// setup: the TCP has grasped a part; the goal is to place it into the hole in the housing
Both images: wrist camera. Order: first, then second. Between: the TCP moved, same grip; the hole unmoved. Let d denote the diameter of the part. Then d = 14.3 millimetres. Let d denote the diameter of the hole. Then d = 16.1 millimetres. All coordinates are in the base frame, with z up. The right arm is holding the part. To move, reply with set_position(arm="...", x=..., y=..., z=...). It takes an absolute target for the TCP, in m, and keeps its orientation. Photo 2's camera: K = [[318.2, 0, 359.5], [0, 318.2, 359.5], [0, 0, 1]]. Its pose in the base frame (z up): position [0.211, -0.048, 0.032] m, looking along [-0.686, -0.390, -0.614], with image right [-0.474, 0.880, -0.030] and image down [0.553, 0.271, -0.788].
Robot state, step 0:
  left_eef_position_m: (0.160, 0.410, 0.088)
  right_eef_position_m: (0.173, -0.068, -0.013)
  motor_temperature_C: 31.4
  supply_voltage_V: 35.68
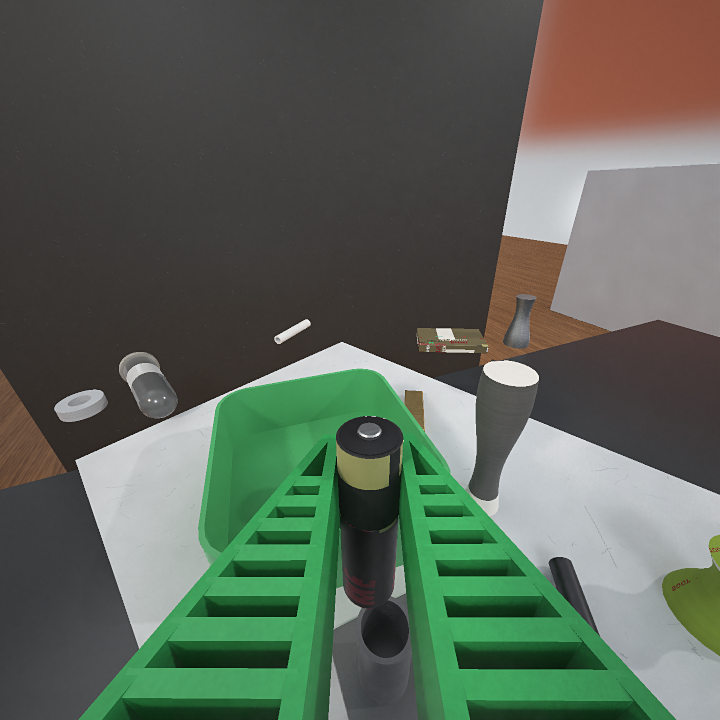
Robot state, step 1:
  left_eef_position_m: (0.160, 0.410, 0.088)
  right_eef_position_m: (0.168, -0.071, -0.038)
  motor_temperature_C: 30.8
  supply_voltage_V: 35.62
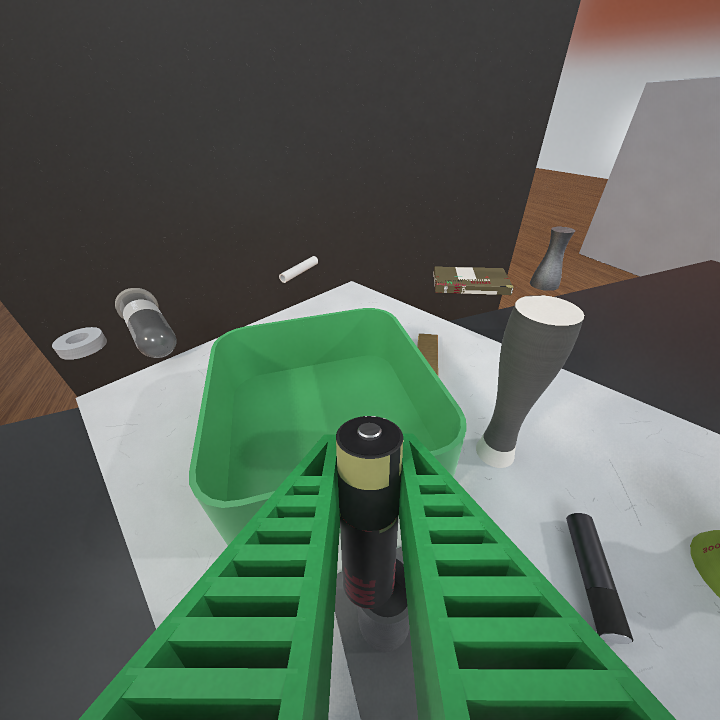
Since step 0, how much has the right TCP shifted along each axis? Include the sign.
(-0.005, -0.003, -0.025)

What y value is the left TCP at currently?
0.410
